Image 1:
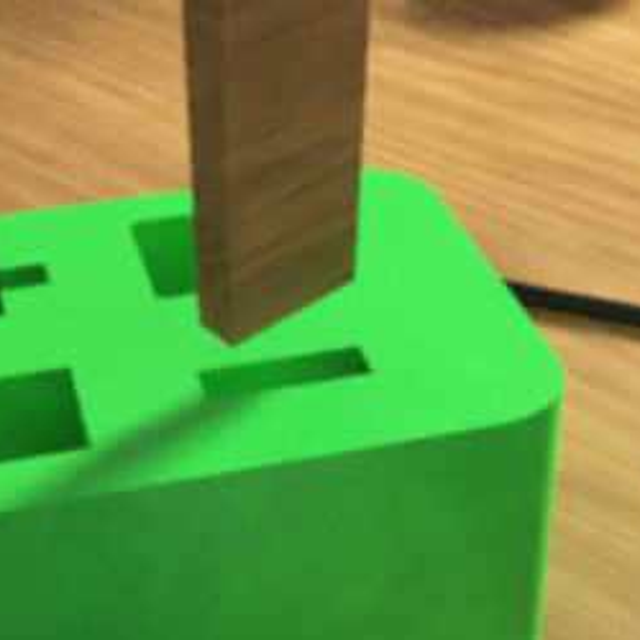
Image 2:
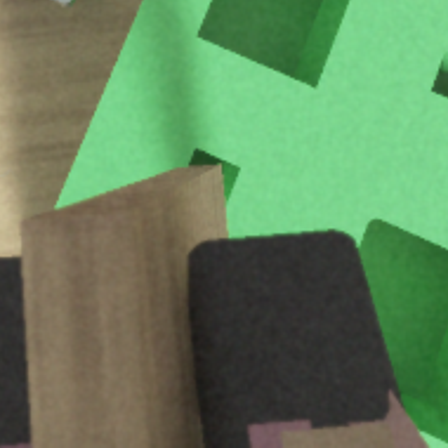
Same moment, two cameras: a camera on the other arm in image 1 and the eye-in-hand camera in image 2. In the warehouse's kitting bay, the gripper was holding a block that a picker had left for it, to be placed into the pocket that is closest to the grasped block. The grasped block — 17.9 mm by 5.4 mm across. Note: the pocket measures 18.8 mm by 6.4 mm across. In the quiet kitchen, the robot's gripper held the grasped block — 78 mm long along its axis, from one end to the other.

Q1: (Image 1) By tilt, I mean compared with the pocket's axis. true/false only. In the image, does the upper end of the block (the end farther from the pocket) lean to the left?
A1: false
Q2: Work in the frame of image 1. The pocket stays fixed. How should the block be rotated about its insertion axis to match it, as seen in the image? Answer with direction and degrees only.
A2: clockwise 28 degrees
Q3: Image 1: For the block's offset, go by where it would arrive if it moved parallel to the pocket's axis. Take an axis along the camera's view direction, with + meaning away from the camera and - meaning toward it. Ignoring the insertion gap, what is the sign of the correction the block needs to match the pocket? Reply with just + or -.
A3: -
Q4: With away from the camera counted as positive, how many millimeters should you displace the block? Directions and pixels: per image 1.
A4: -1.7 mm
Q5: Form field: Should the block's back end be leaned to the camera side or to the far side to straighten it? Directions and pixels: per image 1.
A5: The back end should be leaned 9° to the far side.
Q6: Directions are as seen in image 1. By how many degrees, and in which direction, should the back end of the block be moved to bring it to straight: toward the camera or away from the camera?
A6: 9°, away from the camera
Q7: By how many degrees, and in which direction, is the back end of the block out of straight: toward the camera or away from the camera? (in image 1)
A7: 9°, toward the camera
